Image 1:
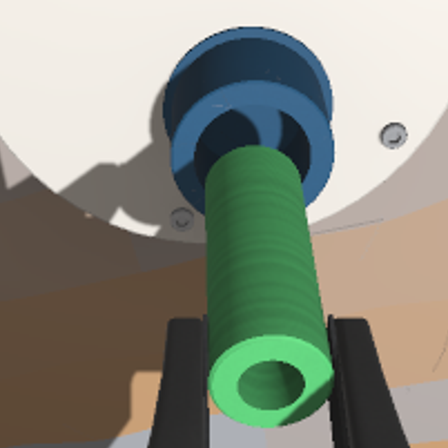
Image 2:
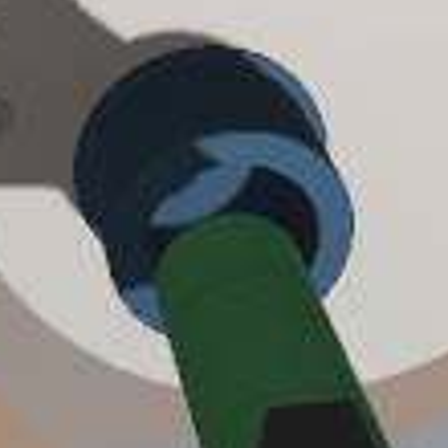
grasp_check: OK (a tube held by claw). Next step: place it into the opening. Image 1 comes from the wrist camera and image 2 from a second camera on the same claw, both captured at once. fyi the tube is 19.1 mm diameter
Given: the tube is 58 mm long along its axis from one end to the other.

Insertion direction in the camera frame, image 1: [0.00, -0.66, 0.75]
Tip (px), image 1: x=252, y=189
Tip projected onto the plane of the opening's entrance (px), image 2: x=216, y=247
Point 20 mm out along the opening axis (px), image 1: x=257, y=212
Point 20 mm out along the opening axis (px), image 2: x=267, y=330
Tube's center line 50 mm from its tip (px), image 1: x=268, y=353

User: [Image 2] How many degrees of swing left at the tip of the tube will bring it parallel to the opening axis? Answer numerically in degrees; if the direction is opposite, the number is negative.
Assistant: 0
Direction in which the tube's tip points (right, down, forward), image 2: [-0.19, -0.56, 0.81]
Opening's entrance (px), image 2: x=233, y=245
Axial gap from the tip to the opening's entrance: 8 mm
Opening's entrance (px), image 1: x=252, y=159
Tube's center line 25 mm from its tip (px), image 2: x=273, y=397
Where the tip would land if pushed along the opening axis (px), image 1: x=251, y=169
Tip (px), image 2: x=228, y=279
